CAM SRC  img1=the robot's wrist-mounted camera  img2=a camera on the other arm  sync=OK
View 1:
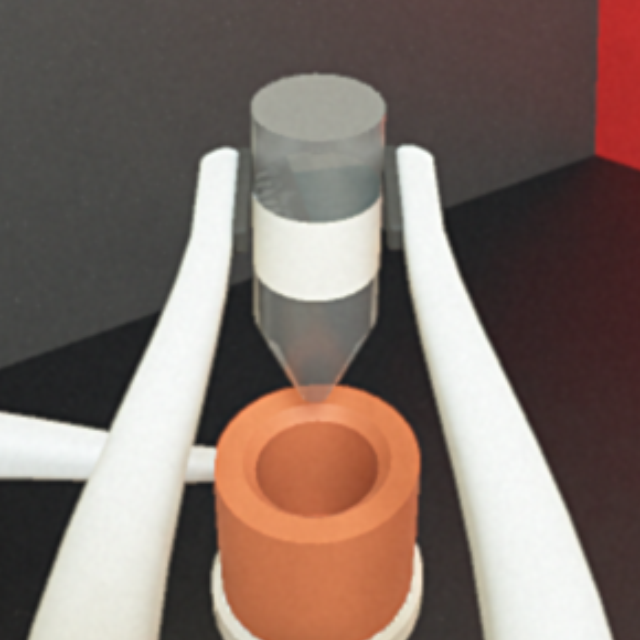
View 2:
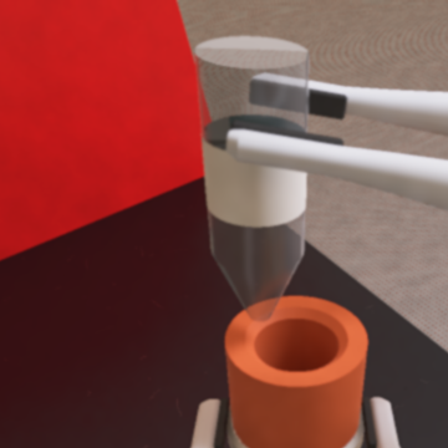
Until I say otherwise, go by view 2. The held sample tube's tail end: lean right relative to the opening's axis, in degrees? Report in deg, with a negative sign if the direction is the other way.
0.5
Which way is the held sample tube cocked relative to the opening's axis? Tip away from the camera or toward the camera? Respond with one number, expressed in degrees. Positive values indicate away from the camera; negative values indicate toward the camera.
-0.8
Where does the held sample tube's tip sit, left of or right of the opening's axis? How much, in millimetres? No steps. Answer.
8.4 mm left
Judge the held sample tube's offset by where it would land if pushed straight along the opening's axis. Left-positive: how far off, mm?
8.4 mm
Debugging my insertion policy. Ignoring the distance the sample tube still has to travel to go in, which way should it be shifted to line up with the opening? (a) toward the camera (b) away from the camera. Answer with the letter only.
a
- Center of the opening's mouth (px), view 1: [317, 457]
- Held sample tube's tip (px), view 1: [314, 392]
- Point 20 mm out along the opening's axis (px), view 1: [316, 364]
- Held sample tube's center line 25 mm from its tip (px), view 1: [316, 273]
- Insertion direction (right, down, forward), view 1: [-0.03, 0.89, 0.46]
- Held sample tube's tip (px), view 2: [260, 315]
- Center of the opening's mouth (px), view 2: [296, 337]
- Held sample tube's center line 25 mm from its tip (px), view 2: [257, 215]
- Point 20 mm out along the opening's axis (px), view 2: [297, 264]
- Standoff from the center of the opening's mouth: 6.0 mm
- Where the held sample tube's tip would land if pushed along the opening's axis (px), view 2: [260, 336]
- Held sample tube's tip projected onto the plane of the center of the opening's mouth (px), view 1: [315, 419]
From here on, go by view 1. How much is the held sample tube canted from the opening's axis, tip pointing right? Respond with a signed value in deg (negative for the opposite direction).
-0.8
